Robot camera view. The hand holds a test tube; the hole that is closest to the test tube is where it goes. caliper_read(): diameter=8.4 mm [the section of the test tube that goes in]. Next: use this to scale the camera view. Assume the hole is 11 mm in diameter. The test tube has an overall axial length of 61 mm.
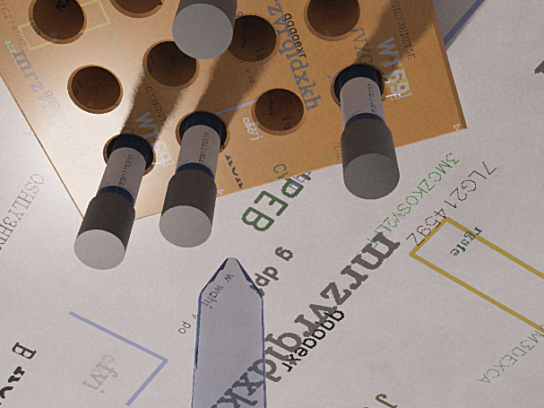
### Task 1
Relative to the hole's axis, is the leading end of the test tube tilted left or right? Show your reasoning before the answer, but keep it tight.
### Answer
Leading end at (231, 263)
20 mm back along its center line: (229, 377)
If it were straight, that would be at (219, 376)
The difference has a component of 9.7 px right
At about 8.61 px/mm, that's 9.7 / 8.61 = 1.1 mm
Its rear end leans asin(1.1 / 20) = 3° that way, so its leading end points left
Final answer: Left
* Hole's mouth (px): (250, 40)
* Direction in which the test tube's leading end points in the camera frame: [0.00, -0.52, 0.86]
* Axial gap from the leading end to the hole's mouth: 71.6 mm
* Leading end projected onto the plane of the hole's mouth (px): (254, 41)
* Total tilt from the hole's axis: 3°
